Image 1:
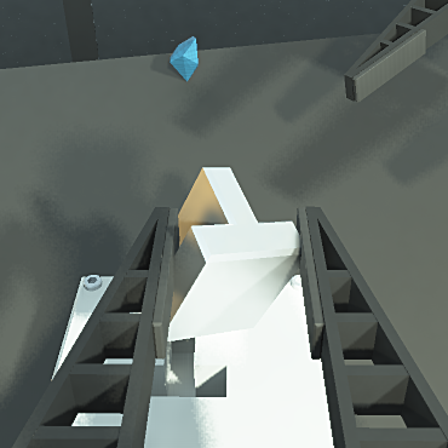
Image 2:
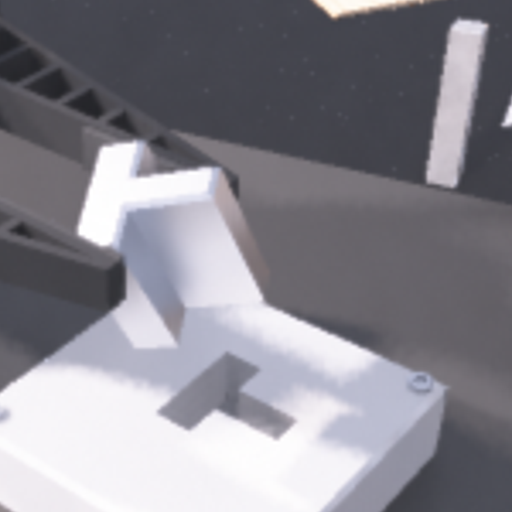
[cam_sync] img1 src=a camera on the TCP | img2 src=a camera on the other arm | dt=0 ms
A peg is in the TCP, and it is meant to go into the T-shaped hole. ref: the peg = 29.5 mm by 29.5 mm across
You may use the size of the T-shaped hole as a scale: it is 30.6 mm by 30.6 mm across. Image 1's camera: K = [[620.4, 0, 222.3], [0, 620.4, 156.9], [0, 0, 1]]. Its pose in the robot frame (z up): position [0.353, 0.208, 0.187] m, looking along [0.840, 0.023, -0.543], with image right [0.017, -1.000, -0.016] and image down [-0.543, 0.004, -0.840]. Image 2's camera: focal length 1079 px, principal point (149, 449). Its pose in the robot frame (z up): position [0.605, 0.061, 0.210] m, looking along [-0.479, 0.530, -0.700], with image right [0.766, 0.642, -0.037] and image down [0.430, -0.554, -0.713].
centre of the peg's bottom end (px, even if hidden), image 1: (188, 291)
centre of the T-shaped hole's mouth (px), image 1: (179, 355)
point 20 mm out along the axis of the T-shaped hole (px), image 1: (176, 311)
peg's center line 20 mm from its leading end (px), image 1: (214, 248)
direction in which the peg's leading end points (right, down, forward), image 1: [-0.38, 0.70, 0.60]
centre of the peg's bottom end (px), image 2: (207, 294)
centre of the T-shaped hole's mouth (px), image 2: (238, 405)
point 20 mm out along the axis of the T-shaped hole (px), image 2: (240, 344)
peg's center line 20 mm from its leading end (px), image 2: (176, 239)
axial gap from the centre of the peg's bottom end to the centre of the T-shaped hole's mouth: 34.8 mm
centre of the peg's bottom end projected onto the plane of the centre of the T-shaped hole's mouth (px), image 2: (207, 406)
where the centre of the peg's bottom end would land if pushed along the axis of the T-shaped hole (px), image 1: (193, 371)
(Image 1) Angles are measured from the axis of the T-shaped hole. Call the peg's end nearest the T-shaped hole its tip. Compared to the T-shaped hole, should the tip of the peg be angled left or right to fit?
Right.
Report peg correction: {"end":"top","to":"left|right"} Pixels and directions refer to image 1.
{"end":"top","to":"left"}
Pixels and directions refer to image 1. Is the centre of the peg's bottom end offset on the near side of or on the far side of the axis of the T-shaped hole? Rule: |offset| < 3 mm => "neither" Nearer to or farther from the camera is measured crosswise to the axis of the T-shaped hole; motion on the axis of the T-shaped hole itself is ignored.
near side
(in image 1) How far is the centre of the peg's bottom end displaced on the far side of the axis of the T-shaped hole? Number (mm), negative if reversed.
-6.7
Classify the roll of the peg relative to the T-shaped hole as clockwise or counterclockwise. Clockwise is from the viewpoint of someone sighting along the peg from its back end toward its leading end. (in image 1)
counterclockwise
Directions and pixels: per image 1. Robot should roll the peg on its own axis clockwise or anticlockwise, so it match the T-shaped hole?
clockwise
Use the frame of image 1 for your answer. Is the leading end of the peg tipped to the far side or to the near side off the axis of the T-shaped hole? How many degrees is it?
10° to the far side
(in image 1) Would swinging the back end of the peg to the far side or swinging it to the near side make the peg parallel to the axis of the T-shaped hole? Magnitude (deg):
10° to the far side
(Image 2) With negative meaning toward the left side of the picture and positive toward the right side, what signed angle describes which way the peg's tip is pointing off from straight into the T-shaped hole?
+19°
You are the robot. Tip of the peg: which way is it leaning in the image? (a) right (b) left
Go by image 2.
a
